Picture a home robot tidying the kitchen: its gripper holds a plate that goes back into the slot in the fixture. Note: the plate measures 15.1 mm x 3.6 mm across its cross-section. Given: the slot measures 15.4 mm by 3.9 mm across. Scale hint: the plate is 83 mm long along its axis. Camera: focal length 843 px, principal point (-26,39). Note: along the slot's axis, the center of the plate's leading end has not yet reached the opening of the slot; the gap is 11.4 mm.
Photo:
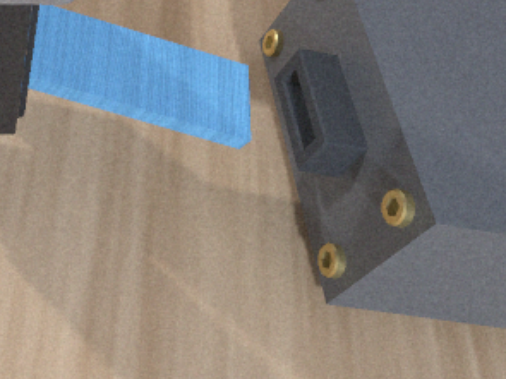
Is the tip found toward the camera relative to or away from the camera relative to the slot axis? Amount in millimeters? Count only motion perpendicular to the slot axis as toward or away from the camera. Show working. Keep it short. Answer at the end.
Tip at (244,106), slot at (297,108)
Gap along the axis ≈ 11.4 mm
Pushed straight in, it lands at (304,117)
Its miss has a component of 7.7 px toward the camera
Scale that way ≈ 3.08 px/mm
Offset = 7.7 / 3.08 = 2.5 mm
Final answer: Toward, 2.5 mm
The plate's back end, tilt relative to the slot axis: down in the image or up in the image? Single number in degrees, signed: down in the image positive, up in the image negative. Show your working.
Tip at (244,106)
30 mm back along its center line: (85,59)
If it were straight, that would be at (81,78)
The difference has a component of 19.5 px up in the image
At about 5.91 px/mm, that's 19.5 / 5.91 = 3.3 mm
Its back end leans asin(3.3 / 30) = 6° that way, so its tip points down in the image
Final answer: -6
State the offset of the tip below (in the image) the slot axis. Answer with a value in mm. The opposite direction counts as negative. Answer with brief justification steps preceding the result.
Tip at (244,106), slot at (297,108)
Gap along the axis ≈ 11.4 mm
Pushed straight in, it lands at (304,117)
Its miss has a component of 7.9 px down in the image
Scale that way ≈ 5.6 px/mm
Offset = 7.9 / 5.6 = 1.4 mm
Final answer: 1.4
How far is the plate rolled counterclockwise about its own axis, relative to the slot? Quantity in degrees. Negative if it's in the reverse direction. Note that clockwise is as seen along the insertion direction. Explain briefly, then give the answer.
Across its tip, its midline runs from (243,70) to (245,145)
Matched to the slot, that would run from (240,73) to (249,142)
So it's rolled about 9° clockwise
Final answer: -9
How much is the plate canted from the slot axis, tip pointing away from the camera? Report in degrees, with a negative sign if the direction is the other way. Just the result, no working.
0
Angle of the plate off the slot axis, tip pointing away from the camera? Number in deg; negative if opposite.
0
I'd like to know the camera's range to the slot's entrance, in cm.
16.3 cm
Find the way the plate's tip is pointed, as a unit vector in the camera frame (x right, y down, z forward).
[0.95, 0.28, 0.16]
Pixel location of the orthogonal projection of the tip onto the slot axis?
(239,97)
